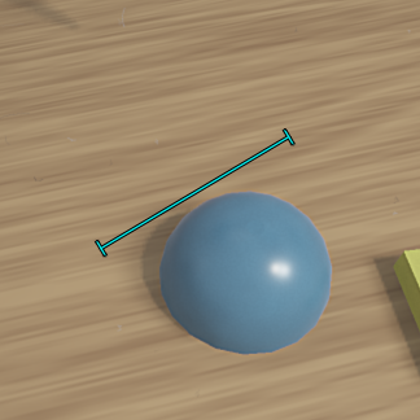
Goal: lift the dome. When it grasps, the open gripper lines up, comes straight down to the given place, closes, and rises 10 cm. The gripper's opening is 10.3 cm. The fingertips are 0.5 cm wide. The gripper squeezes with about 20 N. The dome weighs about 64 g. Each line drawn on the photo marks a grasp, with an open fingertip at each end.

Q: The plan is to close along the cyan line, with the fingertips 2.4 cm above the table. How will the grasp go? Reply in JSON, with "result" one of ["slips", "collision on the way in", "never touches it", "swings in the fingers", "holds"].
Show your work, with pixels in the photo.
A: Open fingertips: (101, 248) and (288, 136)
Way in: clear.
Between the pads: nothing. They close 0.4 cm to the side of it.
Answer: {"result": "never touches it"}
